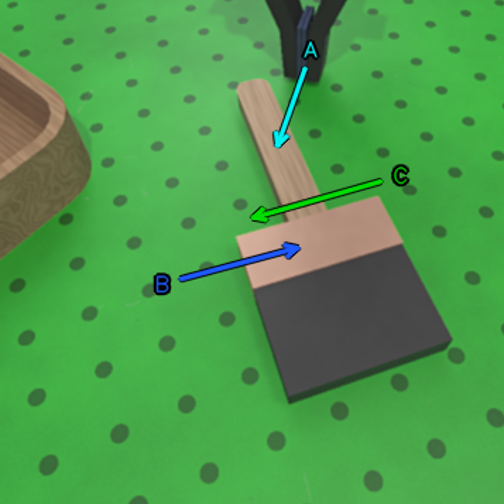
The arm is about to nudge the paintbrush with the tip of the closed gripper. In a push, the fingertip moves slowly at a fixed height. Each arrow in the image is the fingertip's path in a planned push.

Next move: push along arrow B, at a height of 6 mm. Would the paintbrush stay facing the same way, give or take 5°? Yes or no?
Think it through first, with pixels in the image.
The push goes from (180, 278) to (297, 247).
In the image, it goes mostly right.
The center of mass is at (315, 240).
The push's line passes through the center of mass.
Pushing right, through the center of mass, slides it with almost no turn.
Answer: Yes
